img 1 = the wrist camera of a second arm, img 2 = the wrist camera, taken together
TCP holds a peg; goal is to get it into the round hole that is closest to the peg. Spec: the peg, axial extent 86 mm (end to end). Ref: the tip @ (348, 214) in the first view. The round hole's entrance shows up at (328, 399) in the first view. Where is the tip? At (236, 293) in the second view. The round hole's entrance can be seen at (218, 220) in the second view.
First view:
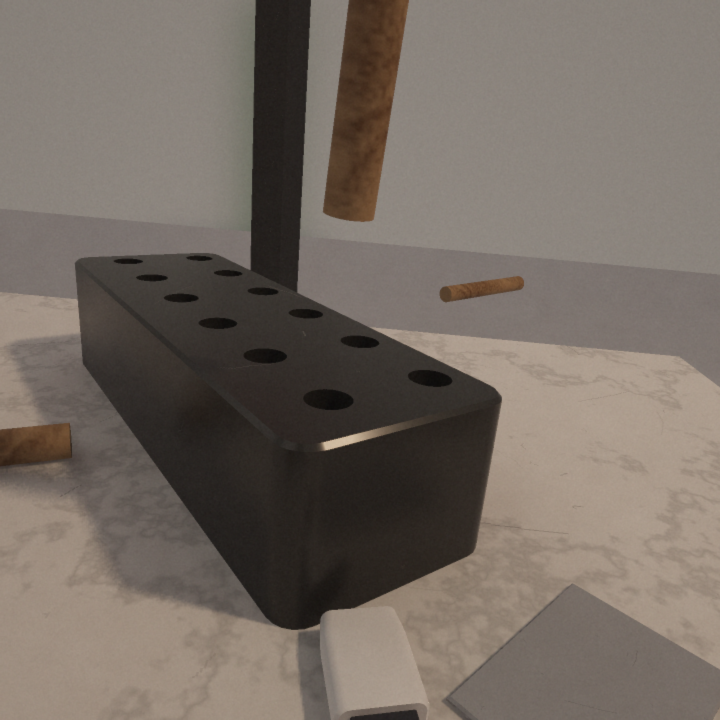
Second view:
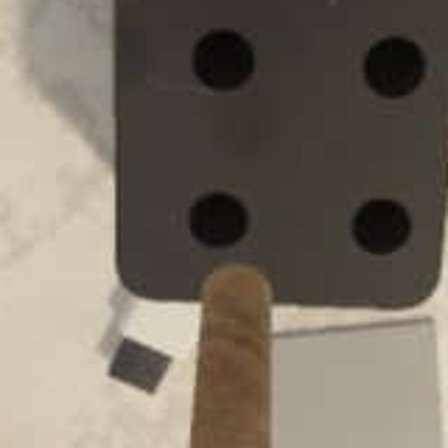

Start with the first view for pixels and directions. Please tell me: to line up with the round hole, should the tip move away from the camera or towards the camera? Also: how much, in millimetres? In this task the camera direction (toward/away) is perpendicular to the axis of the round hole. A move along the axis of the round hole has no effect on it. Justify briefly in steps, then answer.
The first view: tip at (348, 214), round hole at (328, 399)
The second view: tip at (236, 293), round hole at (218, 220)
Let g be the gap along the axis, d the offset away from the first view's camera, and s the offset to the right in the first view
s ≈ 1.5 mm
In the first view it looks 38.7 mm out along the axis: 0.91 g + 0.41 d = 38.7
In the second view it looks 11.2 mm out along the axis: 0.36 g - 0.79 d + 0.49 s = 11.2
Solving: g = 40.2 mm, d = 5.1 mm
=> 5.1 mm towards

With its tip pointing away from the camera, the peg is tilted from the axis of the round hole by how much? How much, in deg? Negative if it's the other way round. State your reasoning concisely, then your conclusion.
If it were straight, the peg would be seen about 83° from end-on
It's seen about 78° from end-on
Its rear end leans 83 - 78 = 5° towards the camera, so its tip points away from the camera
=> 5

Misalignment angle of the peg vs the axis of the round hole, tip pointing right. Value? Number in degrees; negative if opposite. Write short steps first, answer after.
Tip at (348, 214)
30 mm back along its center line: (370, 56)
If it were straight, that would be at (360, 56)
The difference has a component of 10.6 px right
At about 5.26 px/mm, that's 10.6 / 5.26 = 2.0 mm
Its rear end leans asin(2.0 / 30) = 4° that way, so its tip points left
=> -4
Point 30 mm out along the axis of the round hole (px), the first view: (337, 266)
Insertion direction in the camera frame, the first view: [-0.08, 0.94, 0.34]
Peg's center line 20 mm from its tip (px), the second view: (233, 365)
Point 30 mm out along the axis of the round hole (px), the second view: (212, 286)
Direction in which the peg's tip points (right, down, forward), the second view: [-0.01, -0.49, 0.87]
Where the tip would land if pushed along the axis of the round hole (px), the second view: (241, 204)
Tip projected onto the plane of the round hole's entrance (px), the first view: (335, 390)
